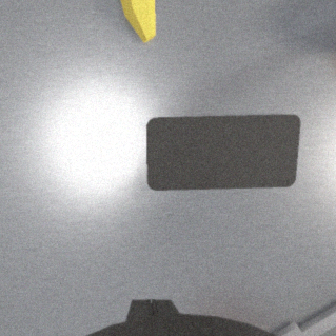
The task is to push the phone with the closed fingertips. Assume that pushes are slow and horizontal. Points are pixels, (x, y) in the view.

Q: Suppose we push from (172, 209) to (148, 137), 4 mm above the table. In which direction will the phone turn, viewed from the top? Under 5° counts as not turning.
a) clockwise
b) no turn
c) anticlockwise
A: a
